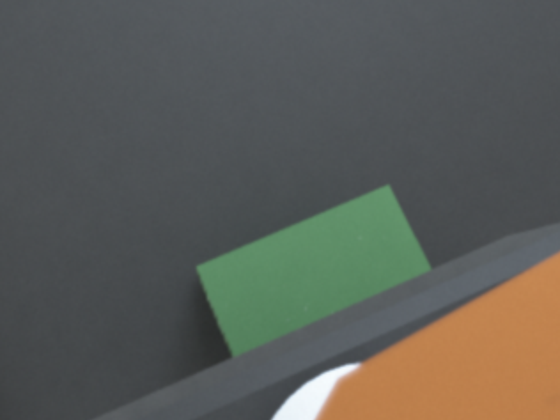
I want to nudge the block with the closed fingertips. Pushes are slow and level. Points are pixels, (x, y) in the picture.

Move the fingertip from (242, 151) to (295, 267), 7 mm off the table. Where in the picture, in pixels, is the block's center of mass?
(307, 279)

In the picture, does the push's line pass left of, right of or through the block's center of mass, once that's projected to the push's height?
Through it

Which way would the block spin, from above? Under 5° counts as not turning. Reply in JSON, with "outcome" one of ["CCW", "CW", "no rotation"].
{"outcome": "no rotation"}
